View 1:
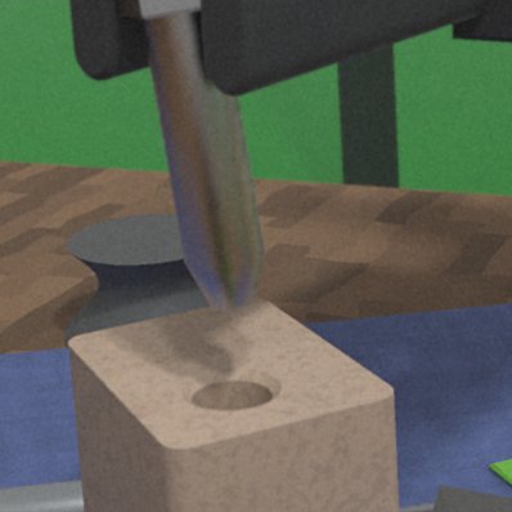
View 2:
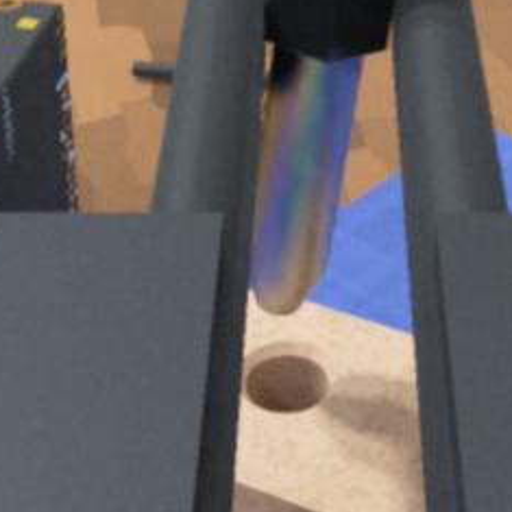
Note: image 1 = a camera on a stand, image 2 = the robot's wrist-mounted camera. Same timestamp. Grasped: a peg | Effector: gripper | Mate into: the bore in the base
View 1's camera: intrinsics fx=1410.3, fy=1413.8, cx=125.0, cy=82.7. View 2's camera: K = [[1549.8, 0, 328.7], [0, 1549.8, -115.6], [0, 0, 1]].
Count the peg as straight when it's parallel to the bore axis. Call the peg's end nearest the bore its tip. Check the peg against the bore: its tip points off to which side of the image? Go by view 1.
Right
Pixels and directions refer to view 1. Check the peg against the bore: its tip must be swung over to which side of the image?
Left
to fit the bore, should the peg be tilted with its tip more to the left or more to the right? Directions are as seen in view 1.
left
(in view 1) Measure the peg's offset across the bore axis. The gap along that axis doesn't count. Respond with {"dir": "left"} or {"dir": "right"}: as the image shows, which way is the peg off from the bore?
{"dir": "right"}
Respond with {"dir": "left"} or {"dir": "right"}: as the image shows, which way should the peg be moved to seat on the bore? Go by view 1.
{"dir": "left"}
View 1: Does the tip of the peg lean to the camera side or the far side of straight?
It leans to the camera side, by 6°.
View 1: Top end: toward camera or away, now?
away
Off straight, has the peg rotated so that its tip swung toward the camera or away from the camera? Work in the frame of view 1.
Toward the camera
